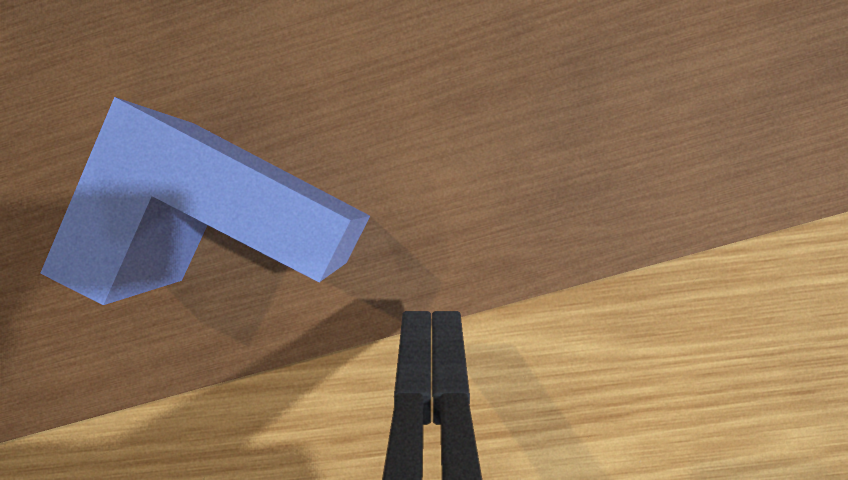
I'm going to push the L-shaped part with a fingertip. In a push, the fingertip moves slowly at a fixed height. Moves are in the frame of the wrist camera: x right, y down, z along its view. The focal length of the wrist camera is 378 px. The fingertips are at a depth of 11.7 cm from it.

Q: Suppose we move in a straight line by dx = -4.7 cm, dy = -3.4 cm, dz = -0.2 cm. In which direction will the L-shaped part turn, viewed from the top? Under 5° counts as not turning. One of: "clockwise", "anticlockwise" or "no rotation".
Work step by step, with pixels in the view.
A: The push goes from (431, 324) to (277, 214).
In the view, it goes mostly left.
The center of mass is at (213, 205). Projected to the push's height, it's at (198, 205).
The push's line passes above the center of mass.
Pushing left, above the center of mass, turns it counterclockwise.
Answer: anticlockwise
